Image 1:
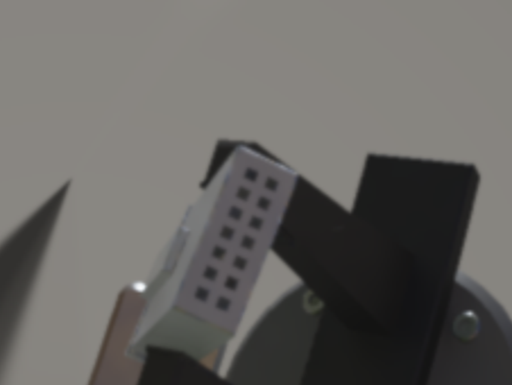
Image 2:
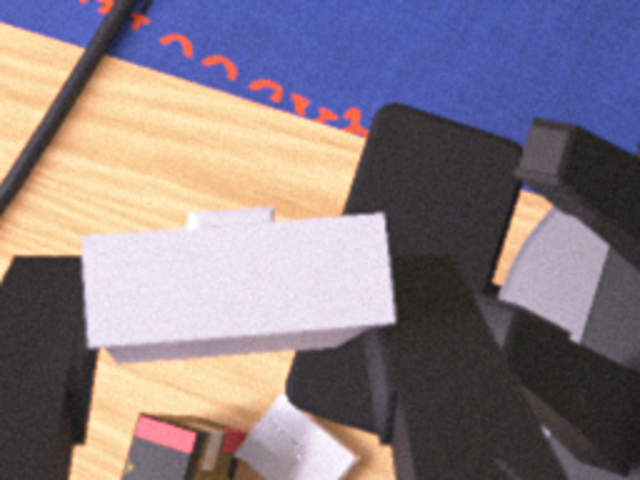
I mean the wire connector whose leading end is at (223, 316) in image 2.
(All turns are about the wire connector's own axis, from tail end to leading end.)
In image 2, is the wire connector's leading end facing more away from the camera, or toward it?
away
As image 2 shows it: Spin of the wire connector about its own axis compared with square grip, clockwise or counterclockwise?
counterclockwise
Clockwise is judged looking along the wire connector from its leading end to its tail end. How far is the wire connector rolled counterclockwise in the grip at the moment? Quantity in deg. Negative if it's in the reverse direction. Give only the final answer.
-5
